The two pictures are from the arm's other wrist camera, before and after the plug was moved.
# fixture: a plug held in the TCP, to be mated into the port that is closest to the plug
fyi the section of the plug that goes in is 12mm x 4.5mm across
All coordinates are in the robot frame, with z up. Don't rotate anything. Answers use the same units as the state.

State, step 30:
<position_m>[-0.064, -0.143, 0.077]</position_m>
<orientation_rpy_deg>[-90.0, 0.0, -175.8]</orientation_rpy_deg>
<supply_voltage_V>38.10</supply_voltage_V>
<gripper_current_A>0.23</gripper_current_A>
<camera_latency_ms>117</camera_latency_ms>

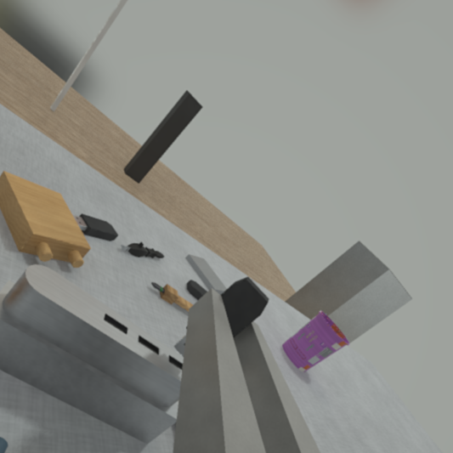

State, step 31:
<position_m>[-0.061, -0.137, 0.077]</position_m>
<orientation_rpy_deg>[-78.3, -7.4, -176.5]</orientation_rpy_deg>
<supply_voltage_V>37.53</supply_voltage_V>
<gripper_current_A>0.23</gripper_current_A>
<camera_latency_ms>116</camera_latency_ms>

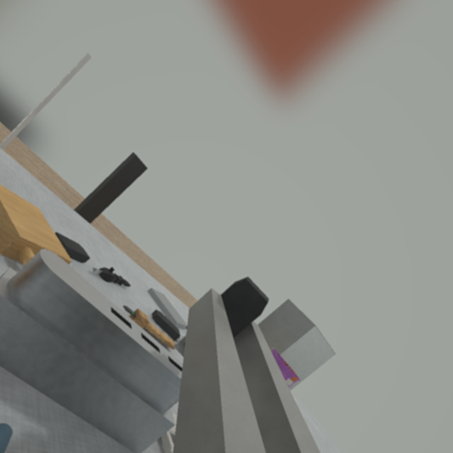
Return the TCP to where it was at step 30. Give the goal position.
[-0.064, -0.143, 0.077]
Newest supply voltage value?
37.53 V
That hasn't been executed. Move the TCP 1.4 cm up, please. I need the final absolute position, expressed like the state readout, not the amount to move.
[-0.061, -0.137, 0.091]
